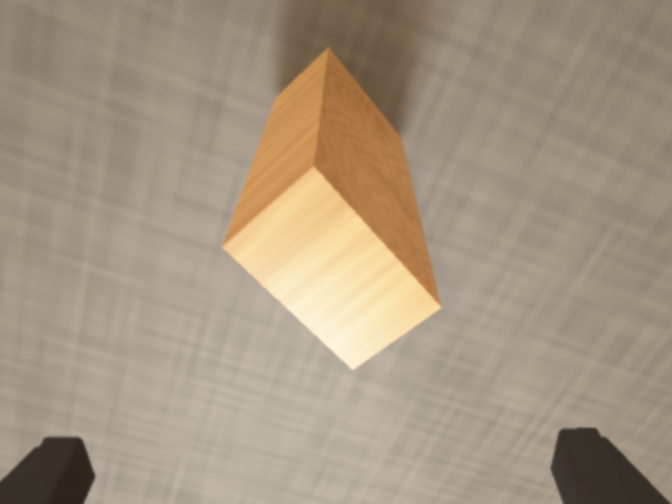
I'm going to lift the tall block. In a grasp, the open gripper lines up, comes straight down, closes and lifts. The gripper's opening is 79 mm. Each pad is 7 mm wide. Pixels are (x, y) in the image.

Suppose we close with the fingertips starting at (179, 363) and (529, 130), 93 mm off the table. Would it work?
Yes.
